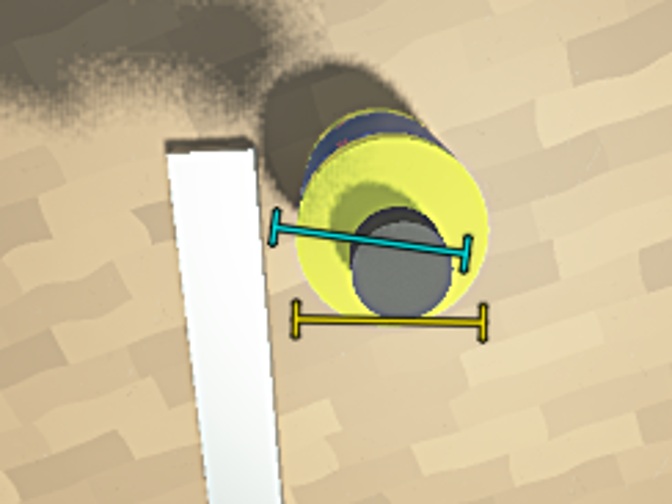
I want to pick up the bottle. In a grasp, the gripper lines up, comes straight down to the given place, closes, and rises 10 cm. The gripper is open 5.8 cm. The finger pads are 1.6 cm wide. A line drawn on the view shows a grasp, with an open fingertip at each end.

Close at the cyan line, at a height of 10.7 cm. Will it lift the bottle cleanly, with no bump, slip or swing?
Yes.
